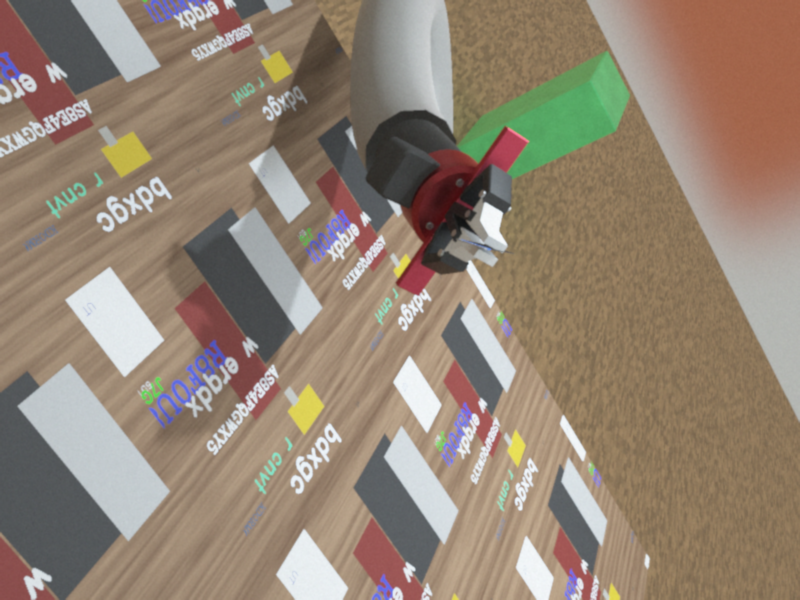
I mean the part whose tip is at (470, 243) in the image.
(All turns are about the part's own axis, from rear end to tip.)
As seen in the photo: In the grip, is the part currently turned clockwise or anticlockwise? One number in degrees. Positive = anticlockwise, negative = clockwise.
19
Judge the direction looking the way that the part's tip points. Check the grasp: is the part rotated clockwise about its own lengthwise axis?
yes
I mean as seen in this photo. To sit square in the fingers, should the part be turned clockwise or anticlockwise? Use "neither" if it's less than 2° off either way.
clockwise
